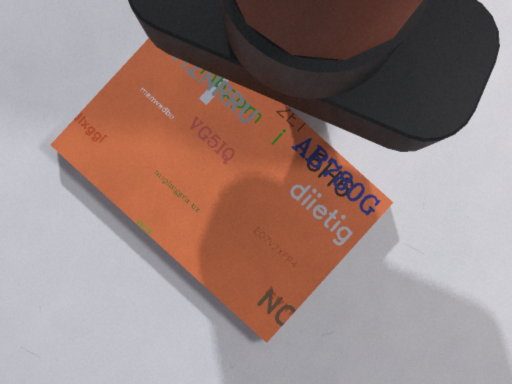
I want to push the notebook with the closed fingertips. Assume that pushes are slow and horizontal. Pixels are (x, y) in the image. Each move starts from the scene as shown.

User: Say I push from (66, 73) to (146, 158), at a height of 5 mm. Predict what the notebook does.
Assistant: It slides, and turns counterclockwise by about 10° (seen from above).

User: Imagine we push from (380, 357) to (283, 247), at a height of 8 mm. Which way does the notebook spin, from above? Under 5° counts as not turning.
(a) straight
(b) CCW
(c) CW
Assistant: a

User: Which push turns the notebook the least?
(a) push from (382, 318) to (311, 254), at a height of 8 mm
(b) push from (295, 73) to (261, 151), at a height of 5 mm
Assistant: (a)

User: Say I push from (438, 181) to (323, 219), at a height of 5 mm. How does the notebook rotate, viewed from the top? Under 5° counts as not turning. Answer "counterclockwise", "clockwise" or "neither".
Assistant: clockwise

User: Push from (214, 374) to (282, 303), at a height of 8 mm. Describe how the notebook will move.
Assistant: It slides, and turns counterclockwise by about 15° (seen from above).

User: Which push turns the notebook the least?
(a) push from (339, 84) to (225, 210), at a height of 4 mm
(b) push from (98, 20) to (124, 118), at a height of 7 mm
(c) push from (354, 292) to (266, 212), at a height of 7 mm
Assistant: (c)

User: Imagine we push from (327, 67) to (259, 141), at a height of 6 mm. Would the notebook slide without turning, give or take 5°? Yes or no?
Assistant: Yes

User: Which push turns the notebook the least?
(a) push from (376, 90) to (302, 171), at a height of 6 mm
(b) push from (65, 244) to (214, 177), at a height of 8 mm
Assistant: (b)
